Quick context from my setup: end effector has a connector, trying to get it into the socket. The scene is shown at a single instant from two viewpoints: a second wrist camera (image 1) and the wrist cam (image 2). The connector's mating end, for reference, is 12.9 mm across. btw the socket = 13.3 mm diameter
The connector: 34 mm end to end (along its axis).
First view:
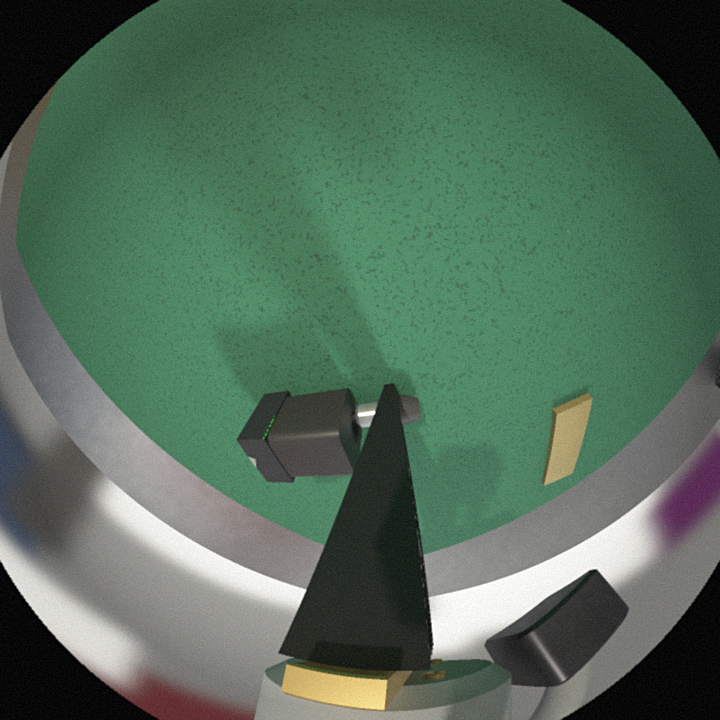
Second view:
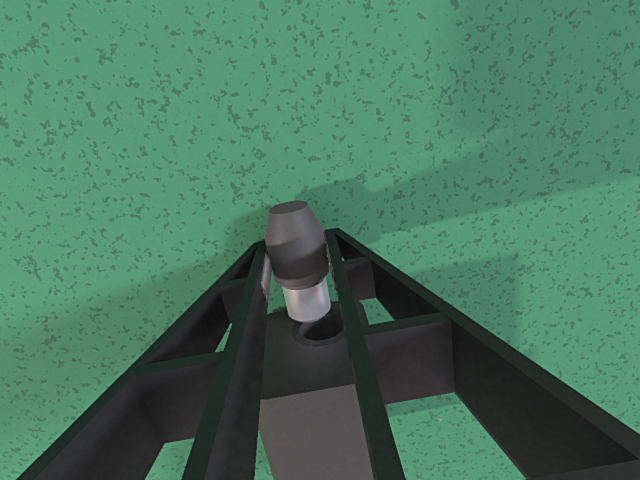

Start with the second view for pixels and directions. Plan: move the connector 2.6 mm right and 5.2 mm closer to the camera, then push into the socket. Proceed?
Yes. It's already straight, so go ahead.
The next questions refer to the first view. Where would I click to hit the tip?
x=357, y=416
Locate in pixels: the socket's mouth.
x=355, y=426
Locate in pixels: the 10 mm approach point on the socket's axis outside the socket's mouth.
x=373, y=424
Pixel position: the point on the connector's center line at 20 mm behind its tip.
x=393, y=411
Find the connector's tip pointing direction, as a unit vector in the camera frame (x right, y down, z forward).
[-0.97, 0.17, 0.19]
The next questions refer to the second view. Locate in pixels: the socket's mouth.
x=322, y=326
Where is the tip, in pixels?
x=310, y=313
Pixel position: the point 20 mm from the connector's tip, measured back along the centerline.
x=298, y=254
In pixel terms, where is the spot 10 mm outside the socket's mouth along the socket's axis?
x=316, y=296
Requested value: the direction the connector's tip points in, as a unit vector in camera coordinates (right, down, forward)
[0.17, 0.91, 0.37]
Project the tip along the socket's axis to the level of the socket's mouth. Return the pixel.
x=311, y=318
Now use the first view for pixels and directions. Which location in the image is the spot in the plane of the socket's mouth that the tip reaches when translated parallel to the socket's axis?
x=354, y=416
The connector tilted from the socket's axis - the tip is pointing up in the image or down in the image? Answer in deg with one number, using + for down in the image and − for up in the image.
0
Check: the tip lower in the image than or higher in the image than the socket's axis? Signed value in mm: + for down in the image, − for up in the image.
-5.5
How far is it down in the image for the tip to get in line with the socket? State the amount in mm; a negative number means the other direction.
5.5
